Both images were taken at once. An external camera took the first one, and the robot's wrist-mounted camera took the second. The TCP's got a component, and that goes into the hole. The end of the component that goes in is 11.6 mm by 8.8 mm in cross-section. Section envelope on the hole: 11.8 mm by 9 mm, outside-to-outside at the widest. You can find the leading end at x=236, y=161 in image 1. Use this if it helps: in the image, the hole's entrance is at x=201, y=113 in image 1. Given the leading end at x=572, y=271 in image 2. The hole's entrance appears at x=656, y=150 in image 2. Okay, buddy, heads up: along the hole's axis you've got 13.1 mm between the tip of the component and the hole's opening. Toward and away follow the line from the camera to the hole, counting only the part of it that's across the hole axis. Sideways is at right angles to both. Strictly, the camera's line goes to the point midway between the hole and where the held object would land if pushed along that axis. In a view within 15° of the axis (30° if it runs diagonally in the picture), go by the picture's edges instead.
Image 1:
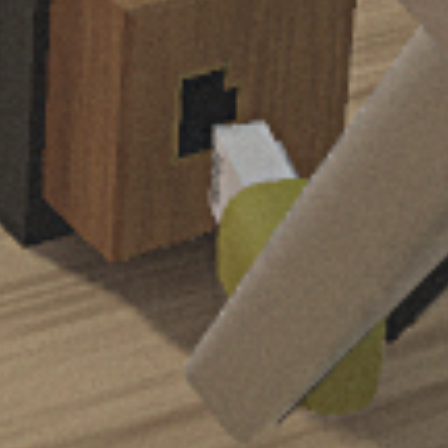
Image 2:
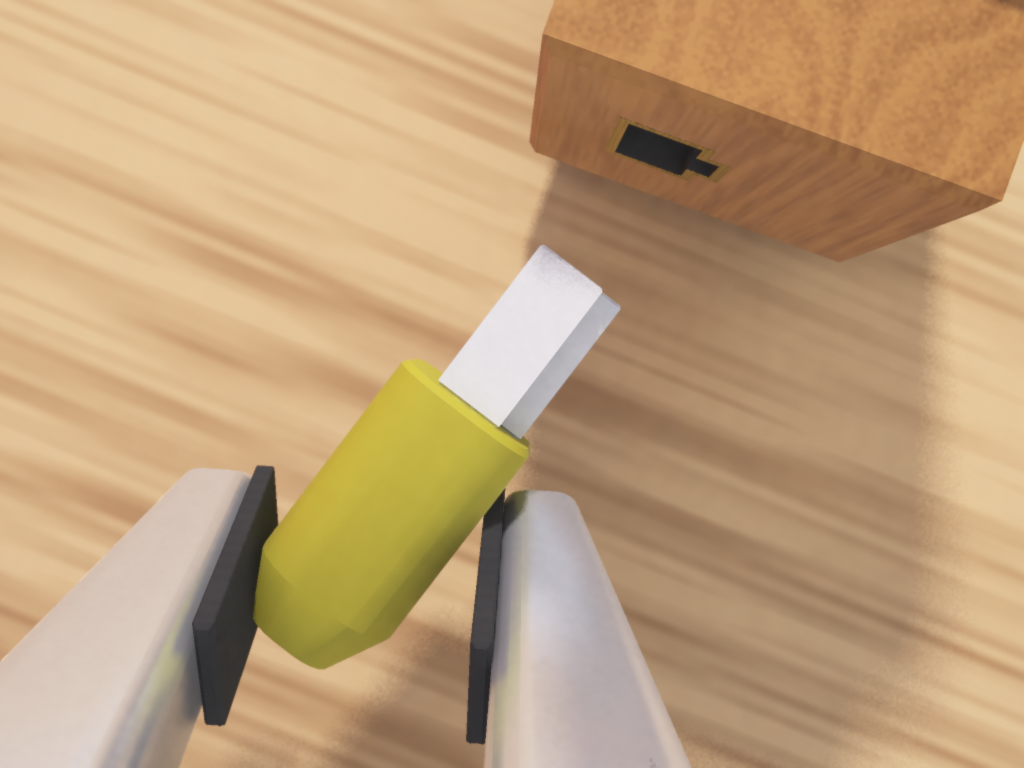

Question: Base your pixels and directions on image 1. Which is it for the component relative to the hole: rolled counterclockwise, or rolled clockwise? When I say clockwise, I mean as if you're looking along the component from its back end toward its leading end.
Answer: Counterclockwise
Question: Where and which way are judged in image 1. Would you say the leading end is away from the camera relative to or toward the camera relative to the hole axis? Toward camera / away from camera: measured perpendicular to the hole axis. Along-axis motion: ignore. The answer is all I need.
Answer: Toward
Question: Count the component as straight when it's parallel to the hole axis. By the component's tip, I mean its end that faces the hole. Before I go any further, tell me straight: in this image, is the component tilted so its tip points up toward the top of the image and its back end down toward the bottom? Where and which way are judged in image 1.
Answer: Yes
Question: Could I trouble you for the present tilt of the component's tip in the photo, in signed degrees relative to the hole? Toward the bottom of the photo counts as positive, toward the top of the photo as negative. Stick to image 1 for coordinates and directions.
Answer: -15°
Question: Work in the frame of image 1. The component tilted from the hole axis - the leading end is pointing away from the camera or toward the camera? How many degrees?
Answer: 10° away
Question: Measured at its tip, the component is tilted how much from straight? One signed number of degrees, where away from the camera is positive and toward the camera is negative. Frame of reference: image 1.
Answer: +10°
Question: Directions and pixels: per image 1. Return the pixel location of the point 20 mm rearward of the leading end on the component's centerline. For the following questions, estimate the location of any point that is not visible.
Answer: x=284, y=259
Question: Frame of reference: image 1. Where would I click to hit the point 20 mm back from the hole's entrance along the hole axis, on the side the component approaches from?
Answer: x=290, y=188
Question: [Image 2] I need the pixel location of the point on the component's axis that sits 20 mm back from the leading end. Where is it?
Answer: x=438, y=446
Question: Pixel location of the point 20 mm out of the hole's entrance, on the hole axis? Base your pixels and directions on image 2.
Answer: x=582, y=356
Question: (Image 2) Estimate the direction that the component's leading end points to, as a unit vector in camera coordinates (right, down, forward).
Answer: [0.61, -0.79, -0.05]
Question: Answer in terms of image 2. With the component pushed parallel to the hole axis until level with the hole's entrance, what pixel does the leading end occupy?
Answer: x=621, y=135
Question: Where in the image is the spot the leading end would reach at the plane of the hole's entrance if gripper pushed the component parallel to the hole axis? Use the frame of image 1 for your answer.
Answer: x=178, y=112
